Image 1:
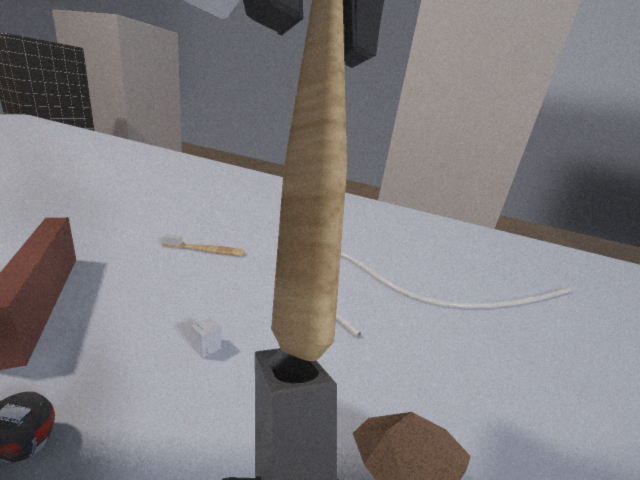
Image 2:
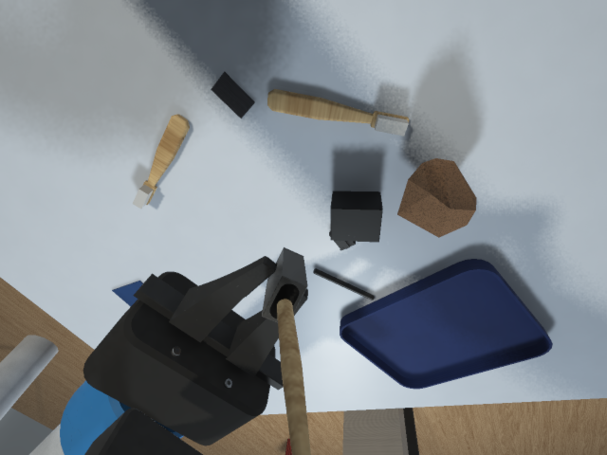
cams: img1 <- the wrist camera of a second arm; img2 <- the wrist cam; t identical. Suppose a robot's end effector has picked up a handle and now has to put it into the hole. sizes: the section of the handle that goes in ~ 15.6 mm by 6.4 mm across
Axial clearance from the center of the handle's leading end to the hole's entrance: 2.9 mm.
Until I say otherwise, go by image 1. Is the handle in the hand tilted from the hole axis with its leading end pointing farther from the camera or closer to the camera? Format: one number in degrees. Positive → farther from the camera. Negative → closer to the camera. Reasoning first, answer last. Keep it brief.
If it were straight, the handle would be seen about 69° from end-on
It's seen about 71° from end-on
Its tail end leans 71 - 69 = 2° farther from the camera, so its leading end points closer to the camera
Answer: -2
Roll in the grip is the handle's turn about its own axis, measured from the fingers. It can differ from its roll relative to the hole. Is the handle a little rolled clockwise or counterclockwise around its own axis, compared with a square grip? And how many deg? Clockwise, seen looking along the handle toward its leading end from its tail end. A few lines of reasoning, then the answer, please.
Across its leading end, its midline runs from [284, 347] to [316, 360]
Square in the fingers, that would run from [286, 347] to [314, 360]
So it's rolled about 7° counterclockwise
Answer: counterclockwise, 7 degrees
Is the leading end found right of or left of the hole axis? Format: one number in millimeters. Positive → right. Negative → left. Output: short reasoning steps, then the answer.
Leading end at [299, 353], hole at [290, 364]
Gap along the axis ≈ 2.9 mm
Pushed straight in, it lands at [299, 367]
Its miss has a component of 8.9 px right
Scale that way ≈ 4.78 px/mm
Offset = 8.9 / 4.78 = 1.9 mm
Answer: 1.9
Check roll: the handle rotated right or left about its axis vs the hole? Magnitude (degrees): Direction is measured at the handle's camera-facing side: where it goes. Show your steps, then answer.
Across its leading end, its midline runs from [284, 347] to [316, 360]
Matched to the hole, that would run from [294, 346] to [306, 361]
So it's rolled about 31° right
Answer: right, 31 degrees
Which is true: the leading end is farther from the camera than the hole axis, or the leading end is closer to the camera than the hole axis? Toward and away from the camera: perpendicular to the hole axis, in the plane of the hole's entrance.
closer
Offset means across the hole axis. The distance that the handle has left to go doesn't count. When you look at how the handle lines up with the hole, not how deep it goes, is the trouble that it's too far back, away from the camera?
No
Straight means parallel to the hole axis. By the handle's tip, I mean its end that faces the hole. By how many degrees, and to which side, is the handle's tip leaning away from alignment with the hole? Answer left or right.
5 degrees, left
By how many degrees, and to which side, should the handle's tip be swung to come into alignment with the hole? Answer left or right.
5 degrees, right
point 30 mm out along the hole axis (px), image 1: [290, 223]
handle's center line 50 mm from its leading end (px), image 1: [317, 115]
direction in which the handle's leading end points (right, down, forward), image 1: [-0.07, 1.00, -0.02]
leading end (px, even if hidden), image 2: [284, 310]
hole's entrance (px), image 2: [284, 301]
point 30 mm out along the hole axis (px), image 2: [283, 345]
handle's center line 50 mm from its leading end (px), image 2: [296, 411]
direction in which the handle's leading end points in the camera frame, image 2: [-0.13, -0.27, 0.95]
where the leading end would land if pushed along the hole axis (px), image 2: [285, 307]
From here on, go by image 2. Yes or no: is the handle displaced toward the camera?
No
